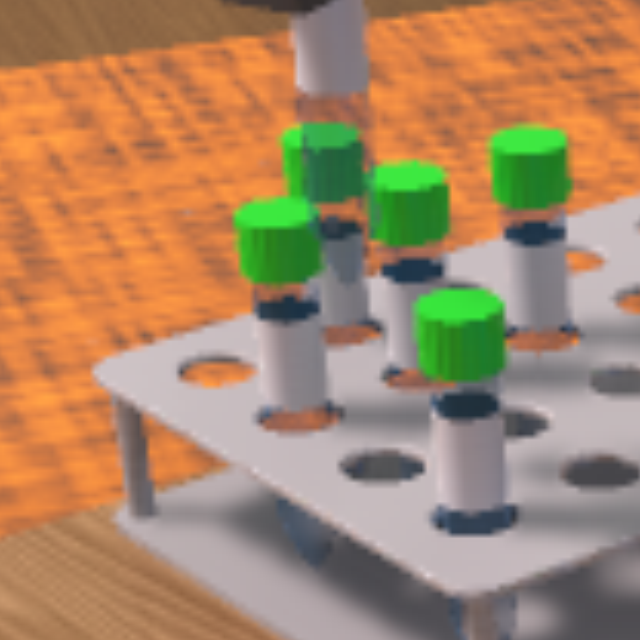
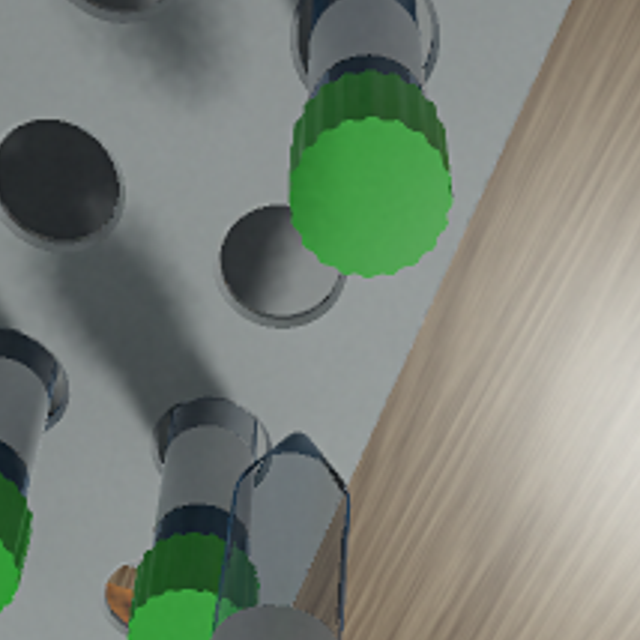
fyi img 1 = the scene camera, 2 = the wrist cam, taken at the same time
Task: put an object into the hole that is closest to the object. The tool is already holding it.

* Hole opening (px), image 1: [384, 463]
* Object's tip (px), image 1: [347, 282]
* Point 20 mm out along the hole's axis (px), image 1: [373, 350]
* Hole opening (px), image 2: [280, 267]
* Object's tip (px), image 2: [298, 444]
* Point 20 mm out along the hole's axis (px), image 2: [274, 360]
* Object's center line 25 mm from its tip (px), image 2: [280, 607]
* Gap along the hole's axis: 32.1 mm
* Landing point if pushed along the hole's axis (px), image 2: [303, 284]
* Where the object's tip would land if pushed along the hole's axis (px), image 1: [365, 467]
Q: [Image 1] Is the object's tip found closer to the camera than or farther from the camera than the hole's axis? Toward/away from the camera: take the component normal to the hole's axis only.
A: Closer
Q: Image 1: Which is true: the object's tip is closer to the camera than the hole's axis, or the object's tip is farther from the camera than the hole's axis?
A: Closer
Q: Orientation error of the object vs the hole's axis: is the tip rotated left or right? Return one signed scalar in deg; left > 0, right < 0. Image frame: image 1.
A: 2
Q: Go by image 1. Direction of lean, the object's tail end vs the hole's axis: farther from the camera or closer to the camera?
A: Farther
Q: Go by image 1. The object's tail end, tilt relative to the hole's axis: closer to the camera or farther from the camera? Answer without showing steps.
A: Farther
